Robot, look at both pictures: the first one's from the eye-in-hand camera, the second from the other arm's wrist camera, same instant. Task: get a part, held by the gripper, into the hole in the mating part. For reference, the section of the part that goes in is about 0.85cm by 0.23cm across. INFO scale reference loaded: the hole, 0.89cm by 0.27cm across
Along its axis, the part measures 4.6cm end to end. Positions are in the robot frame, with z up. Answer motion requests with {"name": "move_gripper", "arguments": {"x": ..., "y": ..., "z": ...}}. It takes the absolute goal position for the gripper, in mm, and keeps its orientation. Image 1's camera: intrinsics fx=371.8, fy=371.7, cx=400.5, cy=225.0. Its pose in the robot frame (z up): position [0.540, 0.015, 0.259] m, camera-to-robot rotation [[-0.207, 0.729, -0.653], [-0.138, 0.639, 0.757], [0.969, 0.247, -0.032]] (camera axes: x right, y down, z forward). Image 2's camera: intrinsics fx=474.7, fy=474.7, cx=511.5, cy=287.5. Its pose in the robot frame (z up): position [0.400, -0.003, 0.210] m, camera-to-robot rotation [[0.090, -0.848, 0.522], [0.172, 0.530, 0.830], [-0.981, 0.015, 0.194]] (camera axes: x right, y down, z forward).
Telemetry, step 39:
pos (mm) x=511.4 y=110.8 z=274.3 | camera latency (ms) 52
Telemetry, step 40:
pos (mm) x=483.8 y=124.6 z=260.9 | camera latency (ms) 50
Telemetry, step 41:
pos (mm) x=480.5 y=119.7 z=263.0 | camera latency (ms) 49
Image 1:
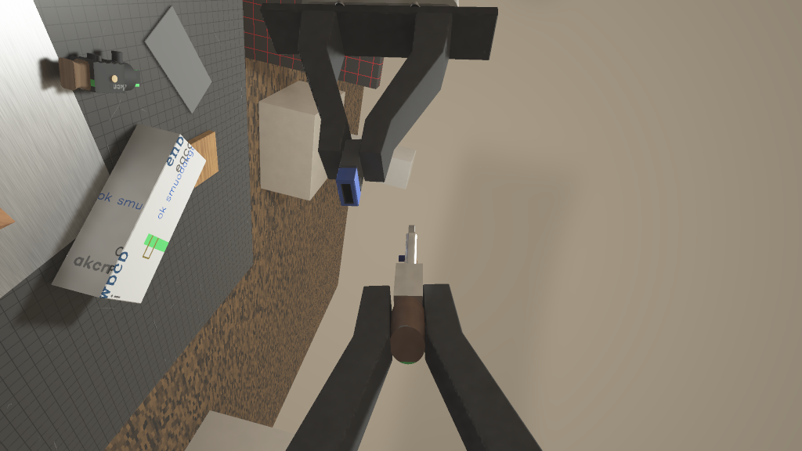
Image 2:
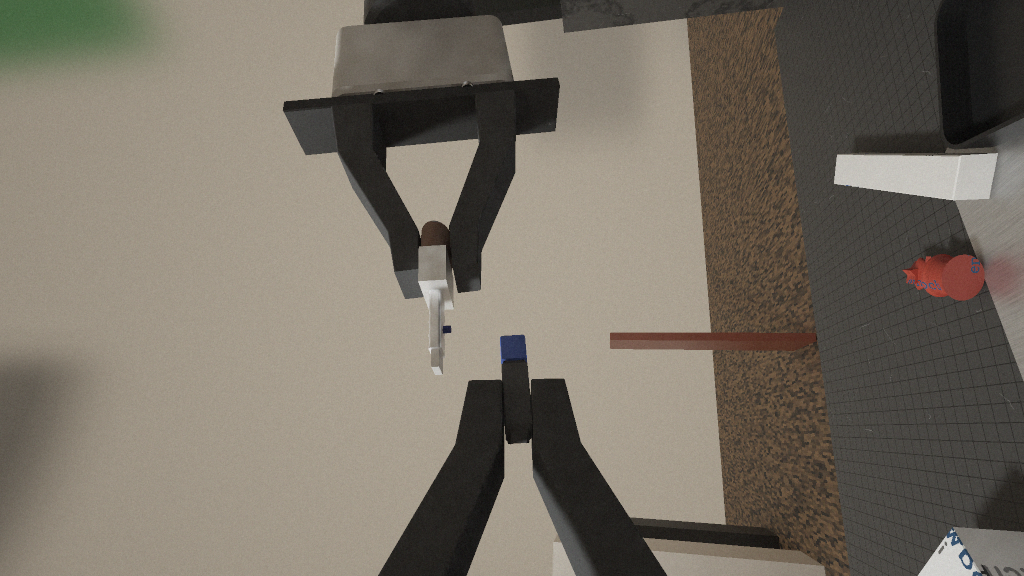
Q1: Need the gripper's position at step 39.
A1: x=511.4 y=110.8 z=274.3
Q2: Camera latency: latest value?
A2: 49 ms
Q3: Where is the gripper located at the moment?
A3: x=480.5 y=119.7 z=263.0
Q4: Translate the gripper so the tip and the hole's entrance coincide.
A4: {"name": "move_gripper", "arguments": {"x": 482.4, "y": 105.8, "z": 238.1}}
